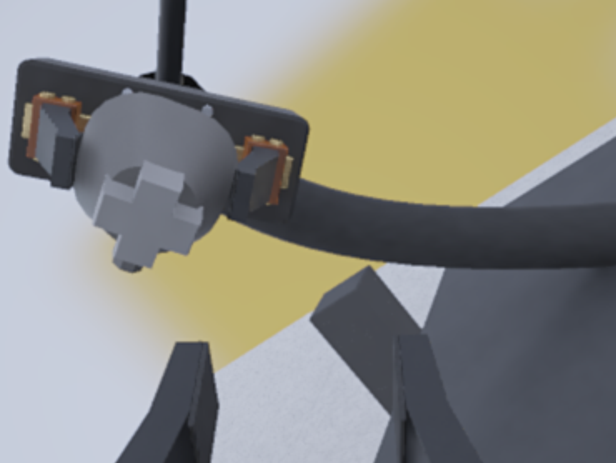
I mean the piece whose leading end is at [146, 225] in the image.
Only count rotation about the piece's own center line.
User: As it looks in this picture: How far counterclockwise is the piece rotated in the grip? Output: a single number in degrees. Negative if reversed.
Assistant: -10
